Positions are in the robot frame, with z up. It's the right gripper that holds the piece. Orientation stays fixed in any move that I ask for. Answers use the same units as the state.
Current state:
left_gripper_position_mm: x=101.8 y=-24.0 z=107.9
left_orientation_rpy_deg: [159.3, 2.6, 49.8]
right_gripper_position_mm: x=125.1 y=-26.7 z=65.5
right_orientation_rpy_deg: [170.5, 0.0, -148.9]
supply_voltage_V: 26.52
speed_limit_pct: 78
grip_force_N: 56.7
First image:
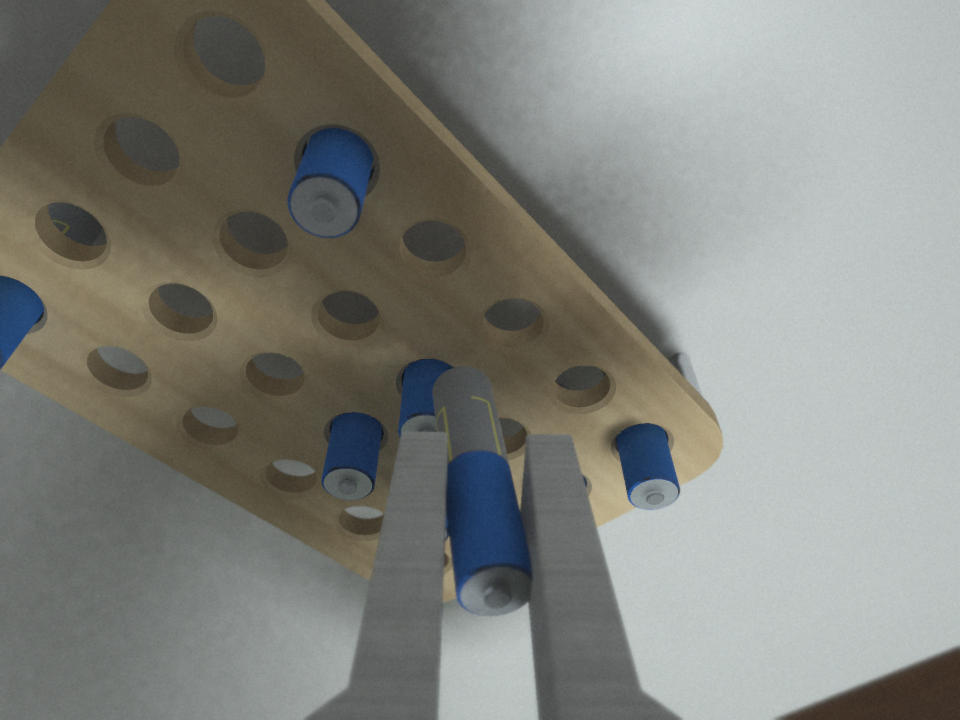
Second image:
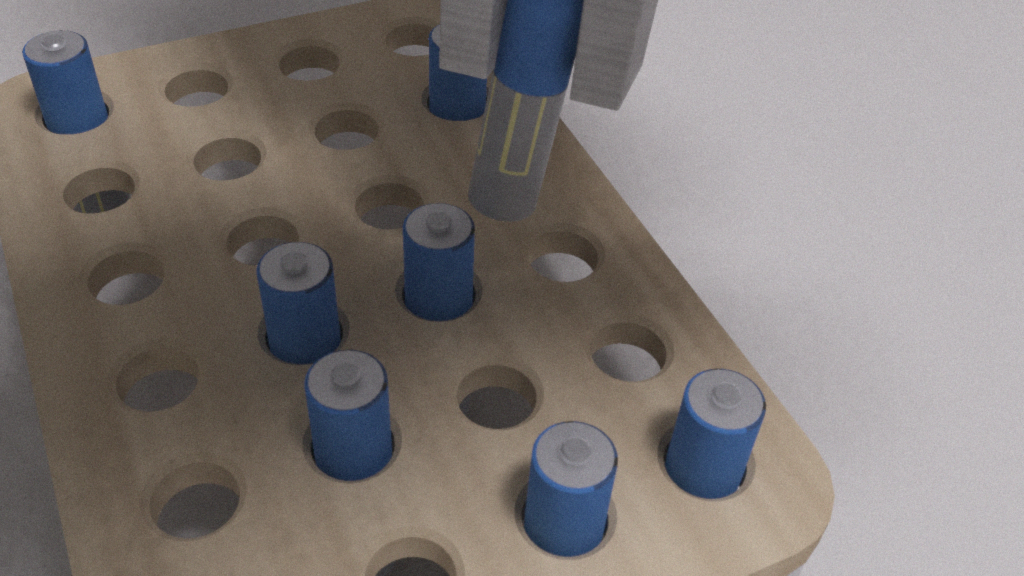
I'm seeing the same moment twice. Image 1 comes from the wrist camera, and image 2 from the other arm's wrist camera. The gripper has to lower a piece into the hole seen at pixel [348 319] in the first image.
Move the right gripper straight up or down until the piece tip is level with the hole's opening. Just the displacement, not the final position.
x=0.0 y=0.0 z=-12.1
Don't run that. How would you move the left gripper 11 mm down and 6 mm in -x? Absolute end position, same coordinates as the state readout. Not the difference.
x=95.8 y=-24.0 z=96.9
